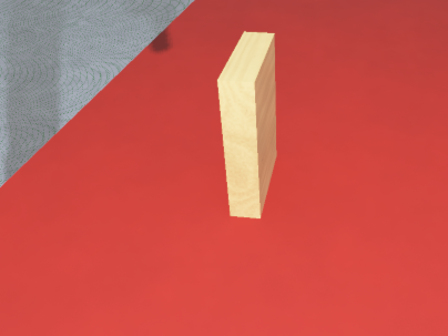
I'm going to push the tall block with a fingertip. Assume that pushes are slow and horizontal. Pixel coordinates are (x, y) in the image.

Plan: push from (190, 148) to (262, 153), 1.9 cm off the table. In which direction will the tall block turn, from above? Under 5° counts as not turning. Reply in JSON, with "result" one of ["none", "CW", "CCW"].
{"result": "CW"}
